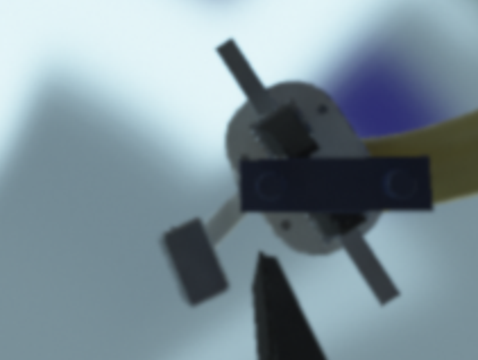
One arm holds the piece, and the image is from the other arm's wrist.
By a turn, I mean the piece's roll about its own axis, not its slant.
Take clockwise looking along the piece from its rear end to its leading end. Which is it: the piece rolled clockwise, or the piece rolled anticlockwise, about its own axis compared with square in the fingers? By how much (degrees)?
anticlockwise, 31°

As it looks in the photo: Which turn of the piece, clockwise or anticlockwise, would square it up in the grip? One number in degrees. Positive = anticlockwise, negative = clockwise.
31

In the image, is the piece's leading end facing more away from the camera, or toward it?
toward

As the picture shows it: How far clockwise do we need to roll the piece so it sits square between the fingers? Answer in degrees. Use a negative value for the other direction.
-31
